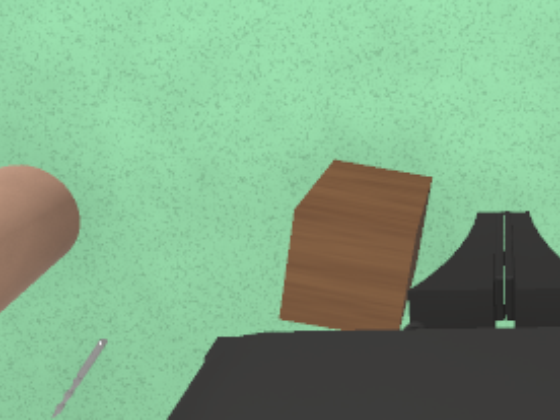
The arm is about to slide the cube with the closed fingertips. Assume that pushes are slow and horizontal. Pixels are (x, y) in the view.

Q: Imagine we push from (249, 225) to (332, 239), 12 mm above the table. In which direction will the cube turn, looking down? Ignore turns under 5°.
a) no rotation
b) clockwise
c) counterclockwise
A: c
